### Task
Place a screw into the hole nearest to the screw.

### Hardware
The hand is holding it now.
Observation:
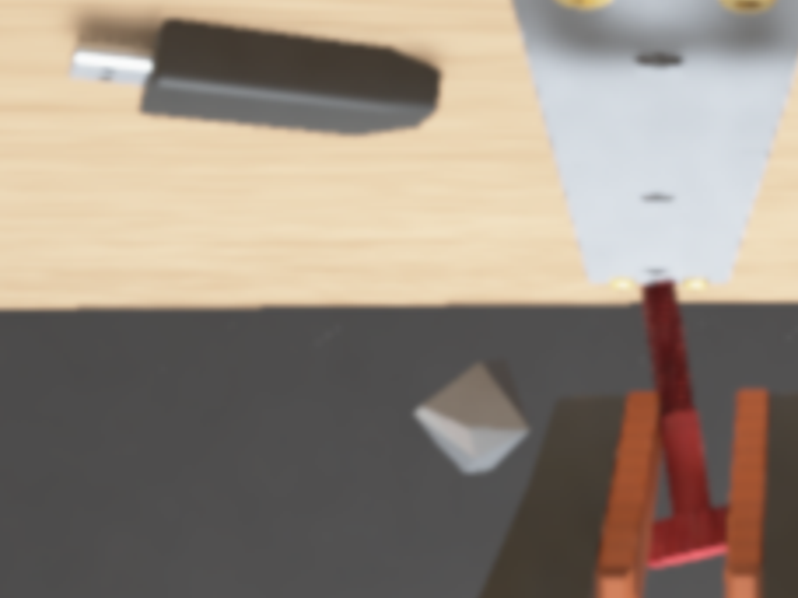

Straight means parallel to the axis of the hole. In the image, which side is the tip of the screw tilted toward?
Left
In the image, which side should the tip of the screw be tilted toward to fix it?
Right
